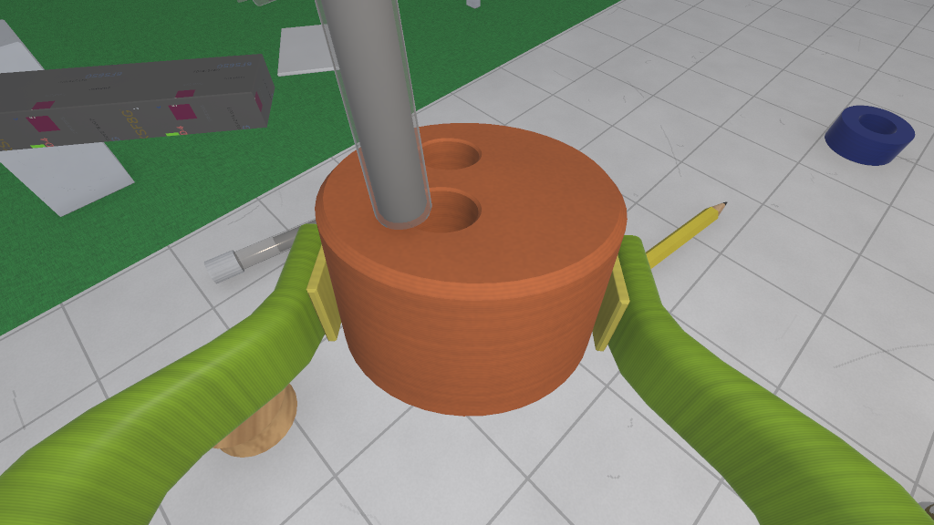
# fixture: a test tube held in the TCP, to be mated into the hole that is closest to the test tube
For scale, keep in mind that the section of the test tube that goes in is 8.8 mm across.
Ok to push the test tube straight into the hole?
Not yet. Swing the test tube's back end 6° to the right, pivoting on its tip. Shift the test tube 5.8 mm to the right and 2.0 mm away from the viewer. Then guide it straight in.
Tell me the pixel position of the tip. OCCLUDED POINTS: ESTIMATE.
(404, 213)
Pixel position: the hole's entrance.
(441, 208)
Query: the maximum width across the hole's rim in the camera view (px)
75 px
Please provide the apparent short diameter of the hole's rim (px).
42 px
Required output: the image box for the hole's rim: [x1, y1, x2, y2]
[403, 188, 478, 230]
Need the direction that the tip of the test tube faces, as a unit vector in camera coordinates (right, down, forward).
[0.08, 0.74, 0.67]
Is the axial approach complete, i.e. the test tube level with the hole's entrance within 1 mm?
yes
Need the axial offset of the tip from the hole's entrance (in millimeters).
0.6 mm
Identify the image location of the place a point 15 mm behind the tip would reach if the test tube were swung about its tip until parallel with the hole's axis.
(396, 120)
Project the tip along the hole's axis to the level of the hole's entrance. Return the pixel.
(404, 216)
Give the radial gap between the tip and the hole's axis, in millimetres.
6.1 mm
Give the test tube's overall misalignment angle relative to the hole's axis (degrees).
6°
